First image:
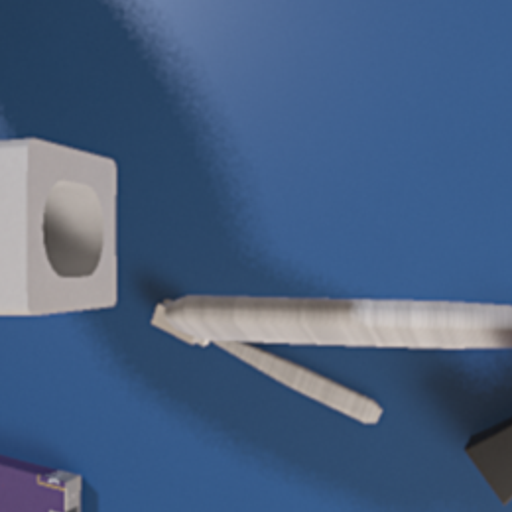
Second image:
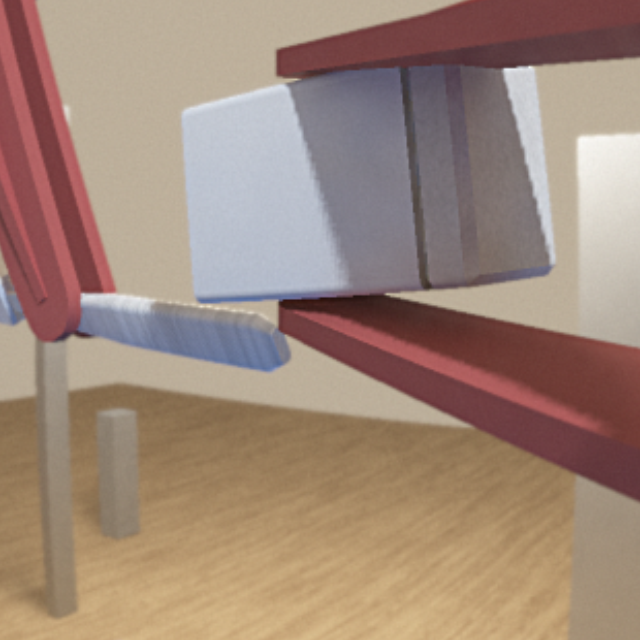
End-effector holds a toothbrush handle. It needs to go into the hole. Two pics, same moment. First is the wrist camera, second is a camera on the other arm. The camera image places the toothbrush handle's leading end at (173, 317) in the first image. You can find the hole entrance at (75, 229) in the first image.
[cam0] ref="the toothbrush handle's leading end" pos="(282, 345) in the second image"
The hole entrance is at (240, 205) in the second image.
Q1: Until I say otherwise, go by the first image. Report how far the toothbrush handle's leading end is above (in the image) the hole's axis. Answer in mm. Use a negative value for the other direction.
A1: -12
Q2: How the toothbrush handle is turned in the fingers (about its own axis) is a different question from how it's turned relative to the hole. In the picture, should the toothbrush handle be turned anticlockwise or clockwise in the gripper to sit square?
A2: anticlockwise
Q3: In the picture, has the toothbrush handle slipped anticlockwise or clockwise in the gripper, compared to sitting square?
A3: clockwise
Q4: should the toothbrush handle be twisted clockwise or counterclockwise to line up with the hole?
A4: counterclockwise
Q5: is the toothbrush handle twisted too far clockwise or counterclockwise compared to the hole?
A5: clockwise
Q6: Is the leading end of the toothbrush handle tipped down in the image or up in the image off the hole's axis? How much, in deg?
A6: 2° up
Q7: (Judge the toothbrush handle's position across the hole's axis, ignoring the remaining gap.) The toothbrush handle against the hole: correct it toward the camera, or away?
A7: toward the camera
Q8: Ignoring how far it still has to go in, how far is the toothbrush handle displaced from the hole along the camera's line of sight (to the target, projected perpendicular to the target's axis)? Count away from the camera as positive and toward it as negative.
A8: +21 mm
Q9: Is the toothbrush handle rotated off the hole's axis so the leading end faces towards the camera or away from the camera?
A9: Away
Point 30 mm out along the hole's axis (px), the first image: (301, 224)
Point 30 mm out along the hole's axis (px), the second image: (112, 223)
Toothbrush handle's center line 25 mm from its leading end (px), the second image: (177, 329)
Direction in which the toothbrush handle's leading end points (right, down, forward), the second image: [0.76, -0.05, -0.65]
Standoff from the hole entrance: 6 mm
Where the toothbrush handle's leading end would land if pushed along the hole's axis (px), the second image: (310, 345)
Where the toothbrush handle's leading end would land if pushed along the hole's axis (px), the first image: (137, 317)
